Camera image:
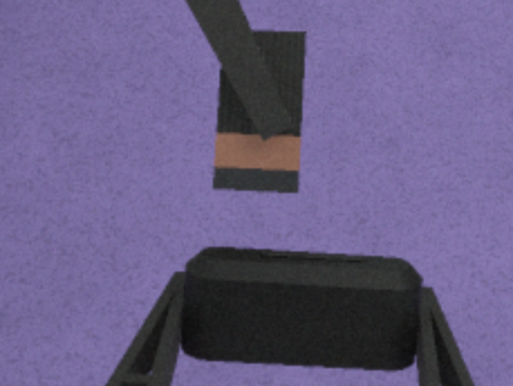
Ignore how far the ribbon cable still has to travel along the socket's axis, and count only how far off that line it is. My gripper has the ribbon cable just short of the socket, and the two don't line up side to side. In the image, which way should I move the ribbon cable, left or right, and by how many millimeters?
Right, 11 mm
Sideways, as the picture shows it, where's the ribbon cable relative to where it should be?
Too far left
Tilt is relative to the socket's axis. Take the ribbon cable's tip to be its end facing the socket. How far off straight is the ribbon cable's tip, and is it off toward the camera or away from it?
17°, toward the camera
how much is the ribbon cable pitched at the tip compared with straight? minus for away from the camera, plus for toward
+17°
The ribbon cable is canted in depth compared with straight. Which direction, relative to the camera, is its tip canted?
Toward the camera
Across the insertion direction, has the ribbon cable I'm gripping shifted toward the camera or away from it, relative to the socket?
It has shifted away from the camera.
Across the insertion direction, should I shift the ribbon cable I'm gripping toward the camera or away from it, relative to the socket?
I should shift it toward the camera.
